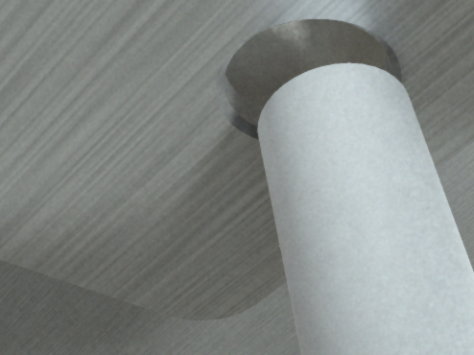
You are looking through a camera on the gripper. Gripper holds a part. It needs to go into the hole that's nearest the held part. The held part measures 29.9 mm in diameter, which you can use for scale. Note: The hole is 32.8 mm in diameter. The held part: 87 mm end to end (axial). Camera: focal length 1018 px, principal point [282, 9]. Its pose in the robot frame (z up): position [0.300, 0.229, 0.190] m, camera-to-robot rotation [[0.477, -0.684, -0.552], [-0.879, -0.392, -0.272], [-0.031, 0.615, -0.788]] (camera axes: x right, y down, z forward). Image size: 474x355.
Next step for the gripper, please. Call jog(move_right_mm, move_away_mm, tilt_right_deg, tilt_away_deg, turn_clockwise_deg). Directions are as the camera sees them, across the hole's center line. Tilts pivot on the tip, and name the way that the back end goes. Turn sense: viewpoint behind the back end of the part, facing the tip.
jog(-3.8, -4.4, -5, 3, 0)
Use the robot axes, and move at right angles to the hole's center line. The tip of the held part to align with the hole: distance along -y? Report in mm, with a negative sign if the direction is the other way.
-5.6
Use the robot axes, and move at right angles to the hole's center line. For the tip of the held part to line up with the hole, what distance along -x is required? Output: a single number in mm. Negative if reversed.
-1.3
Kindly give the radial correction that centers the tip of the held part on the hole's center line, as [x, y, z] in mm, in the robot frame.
[1.3, 5.6, 0.8]
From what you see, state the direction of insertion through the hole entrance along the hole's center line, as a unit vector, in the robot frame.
[0.02, 0.14, -0.99]
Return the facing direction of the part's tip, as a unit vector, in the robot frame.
[-0.07, 0.18, -0.98]
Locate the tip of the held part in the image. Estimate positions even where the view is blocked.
[332, 114]
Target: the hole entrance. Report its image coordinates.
[308, 86]
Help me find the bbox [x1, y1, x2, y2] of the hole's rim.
[224, 25, 392, 141]
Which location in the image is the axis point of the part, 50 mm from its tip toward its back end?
[395, 339]
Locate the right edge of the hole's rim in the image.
[392, 74]
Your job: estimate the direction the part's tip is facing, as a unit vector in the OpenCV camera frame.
[-0.16, -0.62, 0.77]
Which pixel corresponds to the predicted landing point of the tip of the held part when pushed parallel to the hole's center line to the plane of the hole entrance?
[330, 98]
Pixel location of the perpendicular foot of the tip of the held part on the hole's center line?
[310, 102]
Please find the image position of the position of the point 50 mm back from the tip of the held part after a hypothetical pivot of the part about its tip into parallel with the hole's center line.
[368, 353]
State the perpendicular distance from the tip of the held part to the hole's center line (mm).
5.8 mm
